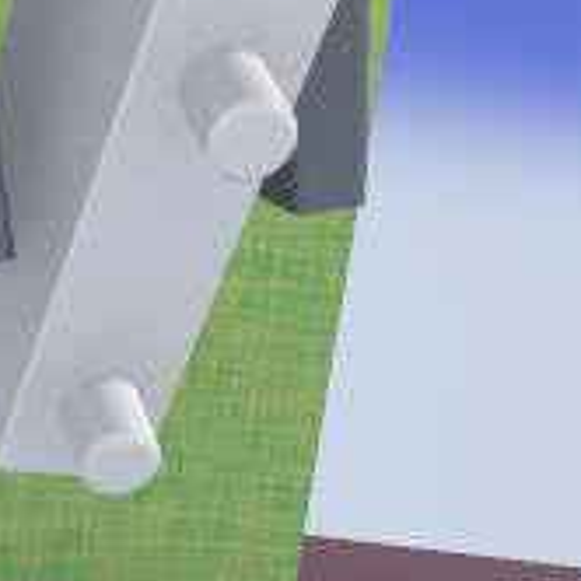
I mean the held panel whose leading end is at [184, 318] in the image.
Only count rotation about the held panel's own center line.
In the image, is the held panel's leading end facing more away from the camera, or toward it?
toward
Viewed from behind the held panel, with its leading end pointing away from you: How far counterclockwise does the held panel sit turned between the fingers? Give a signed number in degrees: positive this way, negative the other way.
21
